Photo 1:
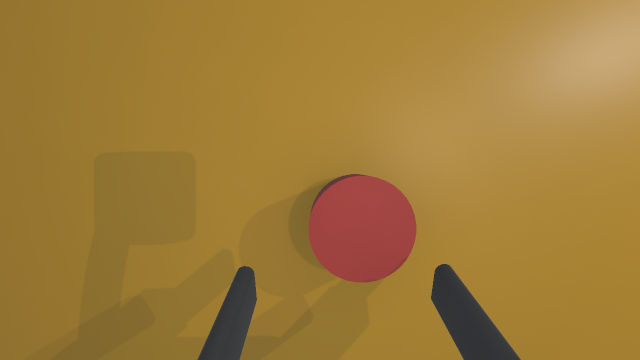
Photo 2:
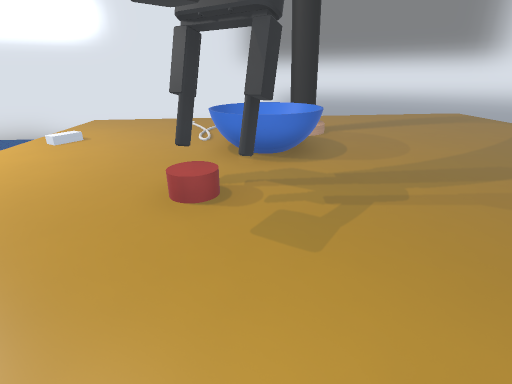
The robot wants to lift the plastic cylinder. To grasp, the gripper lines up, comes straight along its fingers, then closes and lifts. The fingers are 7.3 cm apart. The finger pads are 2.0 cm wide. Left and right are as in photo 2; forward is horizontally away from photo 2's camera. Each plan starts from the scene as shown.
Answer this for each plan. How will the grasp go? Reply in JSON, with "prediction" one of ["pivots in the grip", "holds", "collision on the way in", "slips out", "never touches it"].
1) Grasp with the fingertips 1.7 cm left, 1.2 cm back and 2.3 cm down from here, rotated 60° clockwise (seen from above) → {"prediction": "holds"}
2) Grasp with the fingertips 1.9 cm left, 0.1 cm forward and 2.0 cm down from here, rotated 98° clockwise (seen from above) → {"prediction": "holds"}
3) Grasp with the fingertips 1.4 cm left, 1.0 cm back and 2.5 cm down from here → {"prediction": "holds"}
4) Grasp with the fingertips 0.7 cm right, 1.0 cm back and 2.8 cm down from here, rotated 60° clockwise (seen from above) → {"prediction": "slips out"}
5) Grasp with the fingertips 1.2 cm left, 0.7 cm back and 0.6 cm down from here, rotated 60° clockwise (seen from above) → {"prediction": "never touches it"}
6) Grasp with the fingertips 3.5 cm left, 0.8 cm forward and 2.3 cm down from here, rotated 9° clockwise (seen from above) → {"prediction": "collision on the way in"}
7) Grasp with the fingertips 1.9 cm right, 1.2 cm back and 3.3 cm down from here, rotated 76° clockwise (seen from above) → {"prediction": "never touches it"}
